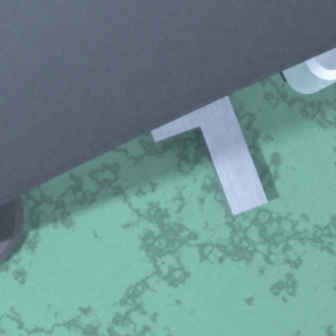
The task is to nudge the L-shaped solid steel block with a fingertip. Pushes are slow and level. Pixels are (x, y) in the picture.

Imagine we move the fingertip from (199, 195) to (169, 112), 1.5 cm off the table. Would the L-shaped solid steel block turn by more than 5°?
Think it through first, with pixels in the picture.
In the picture, it goes mostly up.
The center of mass is at (210, 140).
The push's line passes left of the center of mass.
Pushing up, left of the center of mass, turns it clockwise.
Answer: Yes
